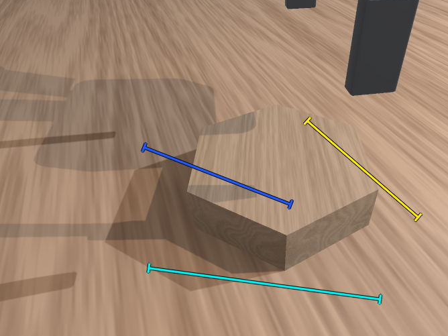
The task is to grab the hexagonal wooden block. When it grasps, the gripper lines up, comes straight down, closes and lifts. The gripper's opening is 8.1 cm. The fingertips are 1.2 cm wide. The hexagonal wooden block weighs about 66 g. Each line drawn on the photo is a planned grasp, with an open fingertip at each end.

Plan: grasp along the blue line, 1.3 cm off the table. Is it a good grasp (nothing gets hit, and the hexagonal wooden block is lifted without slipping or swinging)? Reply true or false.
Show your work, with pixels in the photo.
Open fingertips: (144, 147) and (290, 204)
Way in: a finger hits the hexagonal wooden block at (285, 200).
Answer: false
